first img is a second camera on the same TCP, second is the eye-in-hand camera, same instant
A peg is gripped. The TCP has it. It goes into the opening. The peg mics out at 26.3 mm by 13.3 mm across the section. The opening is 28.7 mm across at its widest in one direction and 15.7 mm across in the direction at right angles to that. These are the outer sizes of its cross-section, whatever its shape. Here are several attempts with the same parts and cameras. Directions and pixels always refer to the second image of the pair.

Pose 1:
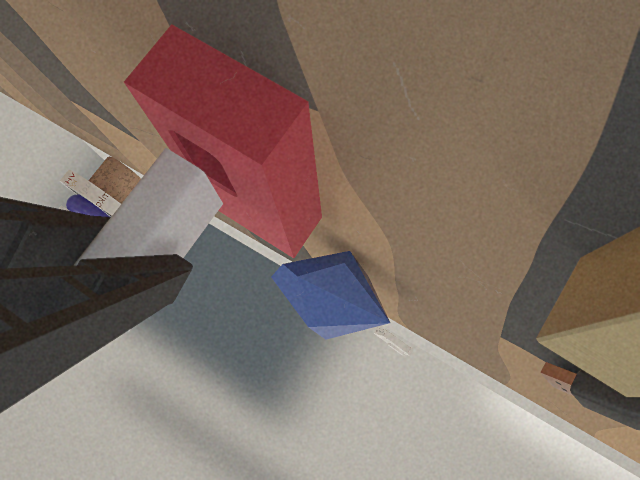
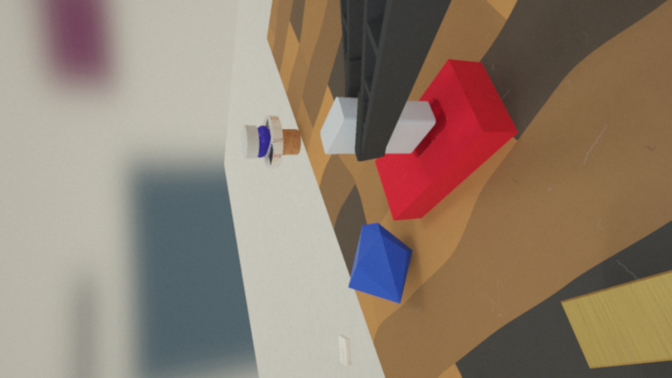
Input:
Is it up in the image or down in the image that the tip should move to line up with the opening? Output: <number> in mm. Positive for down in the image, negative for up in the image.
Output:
0.0
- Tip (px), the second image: (417, 128)
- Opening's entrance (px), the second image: (425, 128)

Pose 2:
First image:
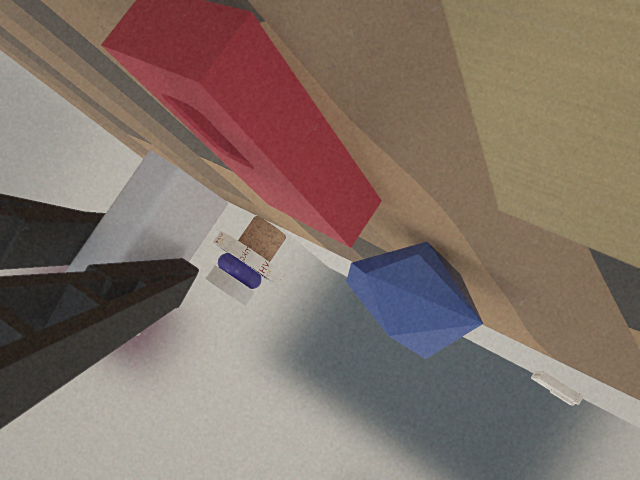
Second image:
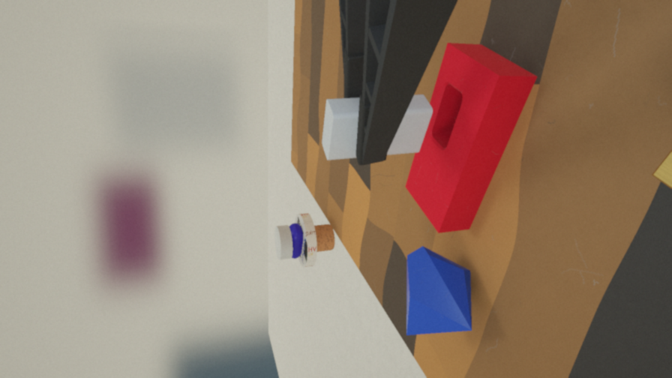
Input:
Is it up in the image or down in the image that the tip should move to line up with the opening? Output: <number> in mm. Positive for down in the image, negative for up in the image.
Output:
-3.3
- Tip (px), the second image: (420, 124)
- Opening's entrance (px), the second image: (444, 116)
